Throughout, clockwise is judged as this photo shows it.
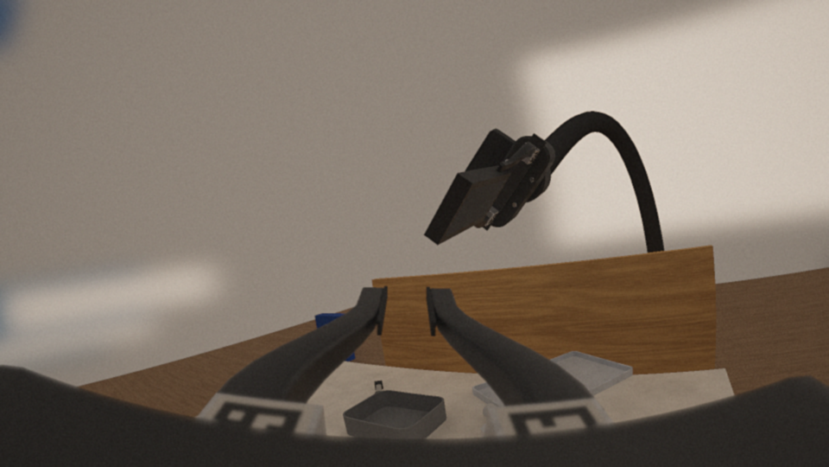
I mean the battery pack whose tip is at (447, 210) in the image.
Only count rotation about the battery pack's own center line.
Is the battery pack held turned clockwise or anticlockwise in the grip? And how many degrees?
3 degrees anticlockwise

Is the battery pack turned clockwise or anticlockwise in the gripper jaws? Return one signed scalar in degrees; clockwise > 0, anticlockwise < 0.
-3
